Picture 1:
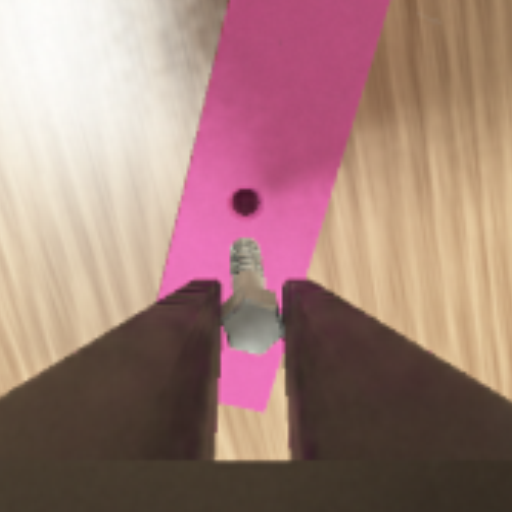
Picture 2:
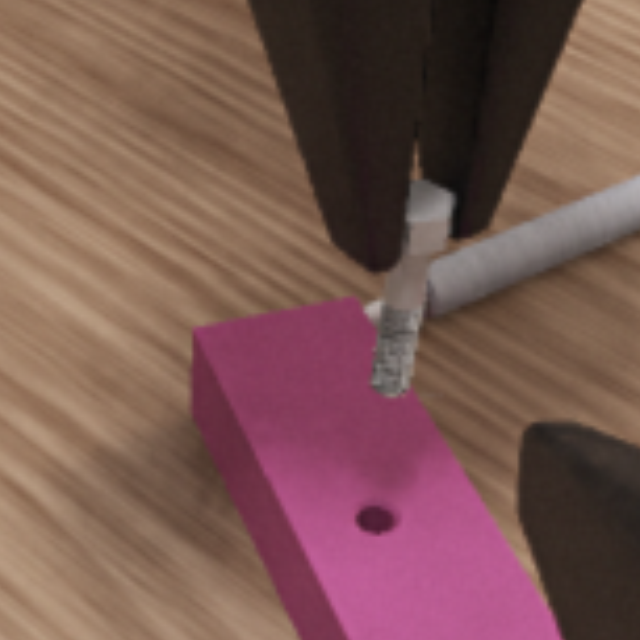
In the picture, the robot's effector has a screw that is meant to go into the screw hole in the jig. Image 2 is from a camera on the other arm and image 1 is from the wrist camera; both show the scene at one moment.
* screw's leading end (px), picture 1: (244, 251)
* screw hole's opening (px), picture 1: (245, 203)
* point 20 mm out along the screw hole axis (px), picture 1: (244, 237)
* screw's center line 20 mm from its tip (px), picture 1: (249, 295)
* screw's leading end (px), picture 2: (389, 385)
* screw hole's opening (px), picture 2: (376, 516)
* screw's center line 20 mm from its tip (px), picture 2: (406, 275)
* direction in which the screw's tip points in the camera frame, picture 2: [-0.04, 0.74, 0.67]
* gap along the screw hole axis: 27.2 mm
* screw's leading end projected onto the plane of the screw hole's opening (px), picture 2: (375, 515)
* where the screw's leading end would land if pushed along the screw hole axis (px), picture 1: (245, 203)
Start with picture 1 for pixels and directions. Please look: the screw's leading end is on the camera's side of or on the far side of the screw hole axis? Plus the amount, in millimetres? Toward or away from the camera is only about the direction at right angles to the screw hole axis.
0.1 mm to the camera's side
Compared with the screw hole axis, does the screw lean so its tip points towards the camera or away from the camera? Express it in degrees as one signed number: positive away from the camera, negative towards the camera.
0
